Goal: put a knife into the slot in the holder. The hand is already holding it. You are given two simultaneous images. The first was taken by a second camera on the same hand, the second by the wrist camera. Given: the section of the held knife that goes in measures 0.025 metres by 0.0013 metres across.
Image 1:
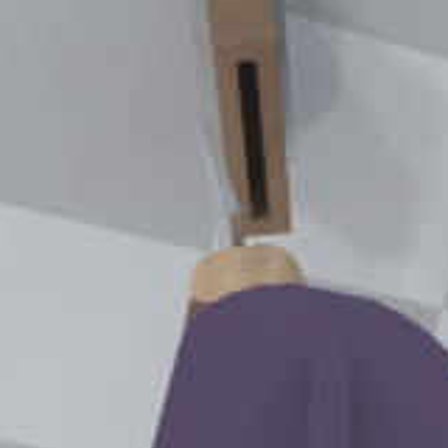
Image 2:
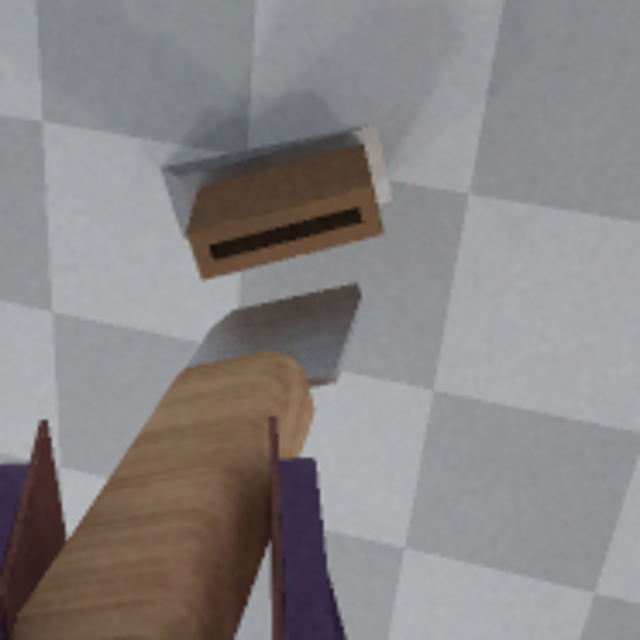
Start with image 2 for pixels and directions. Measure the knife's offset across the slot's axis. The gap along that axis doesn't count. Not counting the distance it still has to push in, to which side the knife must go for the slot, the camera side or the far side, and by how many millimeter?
To the camera side, 6.3 mm.
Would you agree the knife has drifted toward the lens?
No
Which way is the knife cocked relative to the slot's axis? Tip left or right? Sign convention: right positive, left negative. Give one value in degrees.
10
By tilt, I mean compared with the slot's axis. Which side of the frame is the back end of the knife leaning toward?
Left
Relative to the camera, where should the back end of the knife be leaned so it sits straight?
Away from the camera
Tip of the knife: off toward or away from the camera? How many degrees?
Away, 2°
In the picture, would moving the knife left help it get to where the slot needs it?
Yes
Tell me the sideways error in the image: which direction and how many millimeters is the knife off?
Right, 1.8 mm
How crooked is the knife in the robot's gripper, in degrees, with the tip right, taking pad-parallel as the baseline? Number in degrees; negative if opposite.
12
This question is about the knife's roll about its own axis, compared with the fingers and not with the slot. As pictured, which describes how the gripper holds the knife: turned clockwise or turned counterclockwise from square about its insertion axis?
It's held turned counterclockwise from square.
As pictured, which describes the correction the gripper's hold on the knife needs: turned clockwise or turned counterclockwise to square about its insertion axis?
It needs to be turned clockwise.
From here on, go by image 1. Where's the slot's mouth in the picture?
(254, 143)
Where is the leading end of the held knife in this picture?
(213, 193)
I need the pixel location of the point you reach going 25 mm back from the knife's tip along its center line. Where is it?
(234, 267)
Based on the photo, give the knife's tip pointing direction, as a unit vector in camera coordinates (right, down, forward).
[-0.25, -0.46, 0.86]
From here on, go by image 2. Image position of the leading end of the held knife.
(294, 298)
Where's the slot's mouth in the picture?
(285, 234)
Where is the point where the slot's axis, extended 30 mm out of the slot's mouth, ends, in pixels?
(283, 300)
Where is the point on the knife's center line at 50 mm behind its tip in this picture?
(224, 437)
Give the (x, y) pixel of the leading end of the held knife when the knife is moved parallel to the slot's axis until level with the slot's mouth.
(294, 269)
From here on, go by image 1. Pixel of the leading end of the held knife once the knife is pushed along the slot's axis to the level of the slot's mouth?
(209, 147)
